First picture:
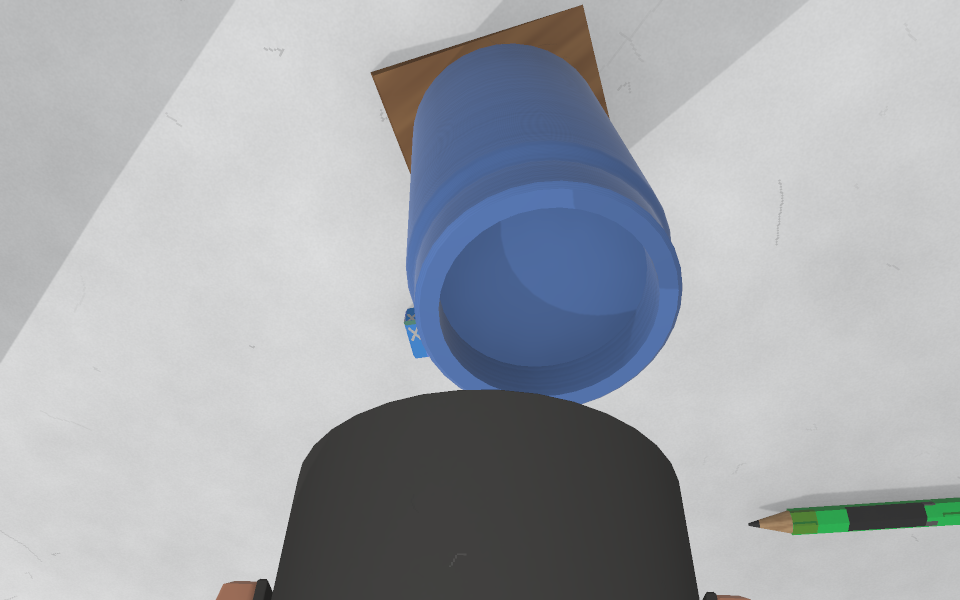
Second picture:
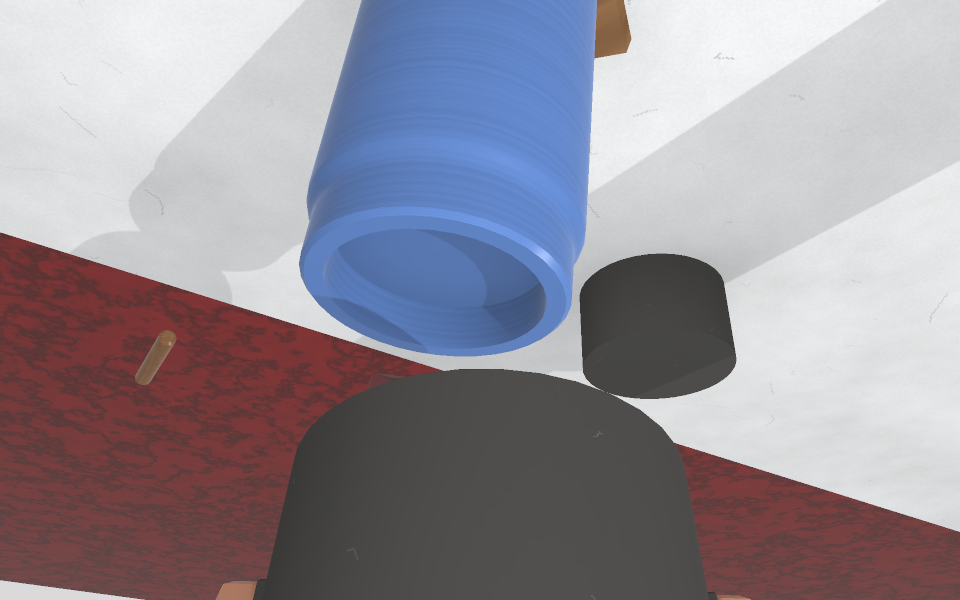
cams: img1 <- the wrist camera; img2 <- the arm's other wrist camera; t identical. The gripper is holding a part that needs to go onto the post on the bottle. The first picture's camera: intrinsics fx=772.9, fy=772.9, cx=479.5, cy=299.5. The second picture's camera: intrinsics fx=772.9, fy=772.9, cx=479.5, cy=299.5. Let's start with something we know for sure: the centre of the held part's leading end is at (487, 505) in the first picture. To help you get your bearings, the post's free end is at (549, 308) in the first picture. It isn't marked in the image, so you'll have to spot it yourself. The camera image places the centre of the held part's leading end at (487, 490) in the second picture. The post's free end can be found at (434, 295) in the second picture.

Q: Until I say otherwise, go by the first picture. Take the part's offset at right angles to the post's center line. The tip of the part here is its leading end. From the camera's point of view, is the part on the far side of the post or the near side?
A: The far side

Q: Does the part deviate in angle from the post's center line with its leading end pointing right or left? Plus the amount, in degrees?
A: 7° right

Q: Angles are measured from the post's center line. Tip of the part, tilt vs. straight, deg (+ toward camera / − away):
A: 13°

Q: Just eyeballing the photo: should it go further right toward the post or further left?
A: It should go further right.

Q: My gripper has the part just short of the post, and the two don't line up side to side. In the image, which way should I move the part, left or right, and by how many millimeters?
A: Right, 14.4 mm
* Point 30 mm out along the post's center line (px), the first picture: (577, 421)
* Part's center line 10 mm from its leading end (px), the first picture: (486, 573)
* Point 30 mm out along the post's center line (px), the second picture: (407, 462)
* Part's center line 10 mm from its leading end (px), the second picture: (486, 559)
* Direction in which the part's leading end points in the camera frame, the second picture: [0.03, -0.71, 0.70]
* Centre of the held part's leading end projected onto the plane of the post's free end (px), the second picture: (511, 272)
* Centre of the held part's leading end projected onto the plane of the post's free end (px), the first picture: (474, 355)
